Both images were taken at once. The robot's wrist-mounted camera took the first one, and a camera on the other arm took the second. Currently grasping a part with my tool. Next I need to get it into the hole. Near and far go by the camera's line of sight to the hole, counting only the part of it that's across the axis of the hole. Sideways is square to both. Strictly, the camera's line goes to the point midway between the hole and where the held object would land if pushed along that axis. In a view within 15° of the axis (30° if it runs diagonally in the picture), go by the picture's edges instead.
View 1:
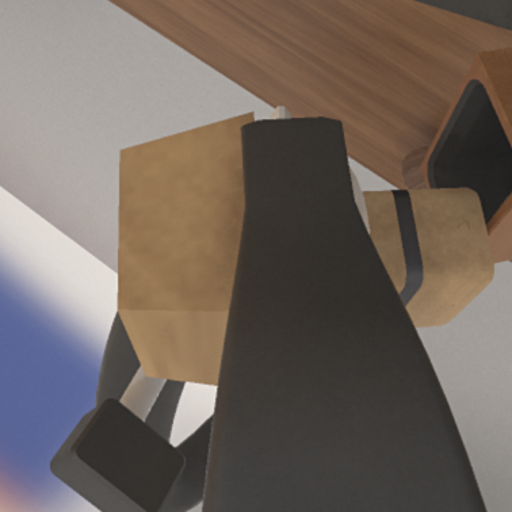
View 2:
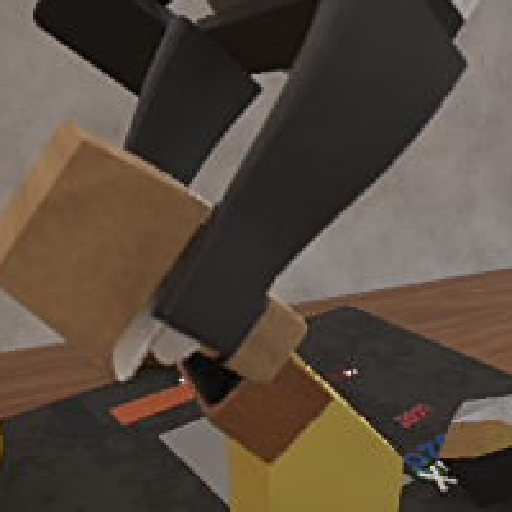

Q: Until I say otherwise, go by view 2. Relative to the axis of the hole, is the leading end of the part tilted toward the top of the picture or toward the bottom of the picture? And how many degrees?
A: 9° up
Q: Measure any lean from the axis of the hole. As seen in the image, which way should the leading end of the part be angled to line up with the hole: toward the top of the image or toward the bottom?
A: bottom
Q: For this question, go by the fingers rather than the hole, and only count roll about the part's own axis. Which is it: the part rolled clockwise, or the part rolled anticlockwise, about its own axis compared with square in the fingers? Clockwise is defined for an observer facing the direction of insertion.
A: Clockwise
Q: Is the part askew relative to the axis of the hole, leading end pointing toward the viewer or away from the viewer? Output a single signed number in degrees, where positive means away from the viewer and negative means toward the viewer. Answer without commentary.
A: -1
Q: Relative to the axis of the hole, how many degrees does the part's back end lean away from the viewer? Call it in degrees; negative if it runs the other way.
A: 1
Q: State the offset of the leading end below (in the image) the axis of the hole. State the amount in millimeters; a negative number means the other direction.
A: -12
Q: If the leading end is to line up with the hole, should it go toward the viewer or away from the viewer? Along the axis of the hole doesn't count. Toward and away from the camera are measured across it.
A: Away
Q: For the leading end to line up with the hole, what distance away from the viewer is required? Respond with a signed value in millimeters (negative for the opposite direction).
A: 14
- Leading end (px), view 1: [459, 261]
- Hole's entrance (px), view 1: [466, 172]
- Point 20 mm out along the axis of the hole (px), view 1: [370, 190]
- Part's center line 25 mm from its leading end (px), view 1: [341, 266]
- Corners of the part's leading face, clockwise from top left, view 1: [476, 185], [497, 276], [445, 326], [430, 249]
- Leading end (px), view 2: [265, 334]
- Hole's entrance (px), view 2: [220, 353]
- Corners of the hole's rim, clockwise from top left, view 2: [226, 306], [267, 350], [212, 408], [179, 355]
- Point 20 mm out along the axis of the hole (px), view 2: [171, 312]
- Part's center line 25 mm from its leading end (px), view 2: [192, 288]
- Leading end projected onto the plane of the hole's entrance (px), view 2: [269, 338]
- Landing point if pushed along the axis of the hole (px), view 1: [467, 259]
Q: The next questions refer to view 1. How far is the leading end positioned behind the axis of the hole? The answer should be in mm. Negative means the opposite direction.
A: 7
